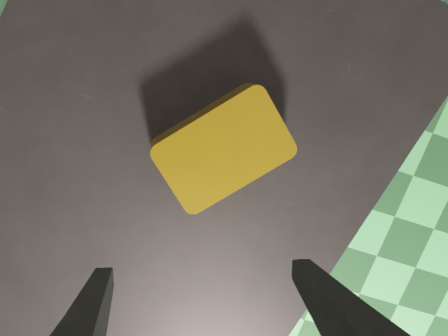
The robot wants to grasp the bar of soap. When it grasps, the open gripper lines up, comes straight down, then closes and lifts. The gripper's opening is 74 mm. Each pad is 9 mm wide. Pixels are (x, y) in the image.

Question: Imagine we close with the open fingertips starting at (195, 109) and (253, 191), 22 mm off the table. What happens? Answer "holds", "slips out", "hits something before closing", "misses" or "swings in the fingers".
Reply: holds
